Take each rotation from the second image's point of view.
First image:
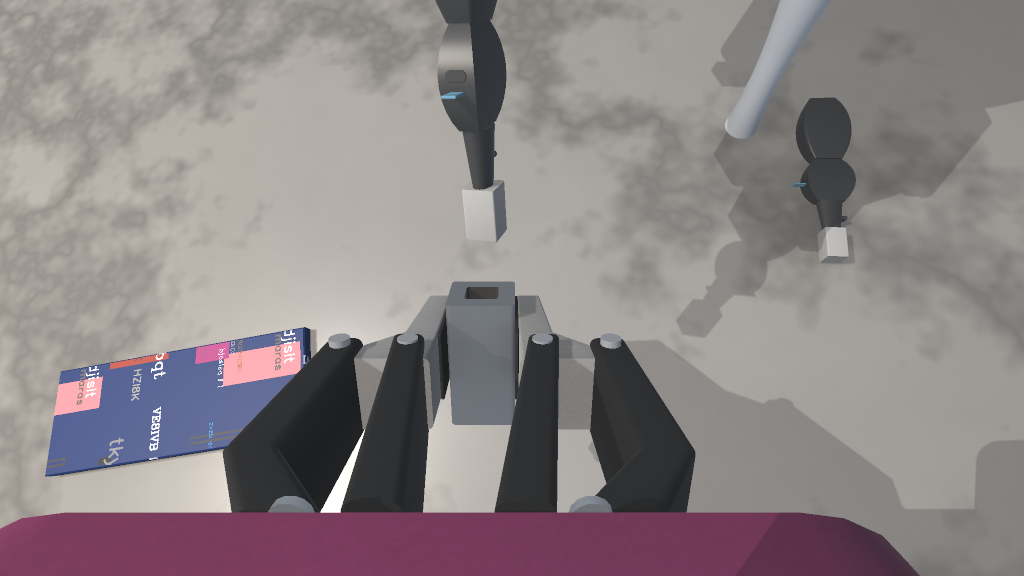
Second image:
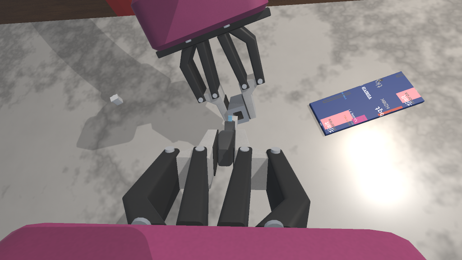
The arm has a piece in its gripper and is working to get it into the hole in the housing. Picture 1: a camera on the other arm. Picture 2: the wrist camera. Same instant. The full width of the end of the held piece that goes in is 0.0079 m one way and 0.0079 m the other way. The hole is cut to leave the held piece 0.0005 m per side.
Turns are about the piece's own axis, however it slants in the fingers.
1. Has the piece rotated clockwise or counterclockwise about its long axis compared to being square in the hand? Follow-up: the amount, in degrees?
0 degrees
